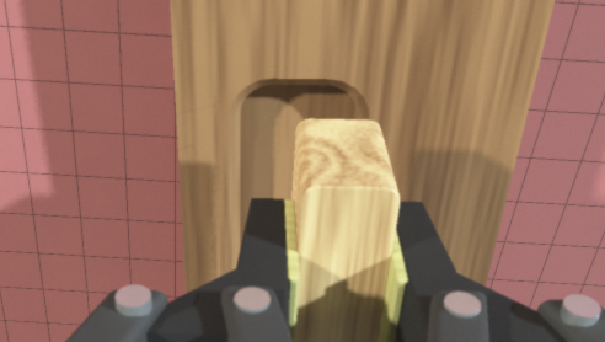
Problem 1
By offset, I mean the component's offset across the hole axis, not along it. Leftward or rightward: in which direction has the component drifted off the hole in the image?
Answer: Rightward

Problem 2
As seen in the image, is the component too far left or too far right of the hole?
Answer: Too far right

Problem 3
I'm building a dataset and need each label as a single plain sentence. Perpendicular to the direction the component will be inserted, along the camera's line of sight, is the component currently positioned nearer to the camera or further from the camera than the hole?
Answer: It is positioned nearer to the camera.
